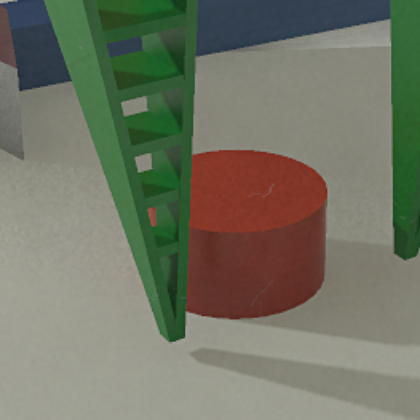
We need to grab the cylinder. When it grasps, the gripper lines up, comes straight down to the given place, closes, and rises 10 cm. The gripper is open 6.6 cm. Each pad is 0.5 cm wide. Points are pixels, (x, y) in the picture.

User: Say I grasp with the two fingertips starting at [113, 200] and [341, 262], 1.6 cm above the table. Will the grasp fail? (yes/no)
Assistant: no
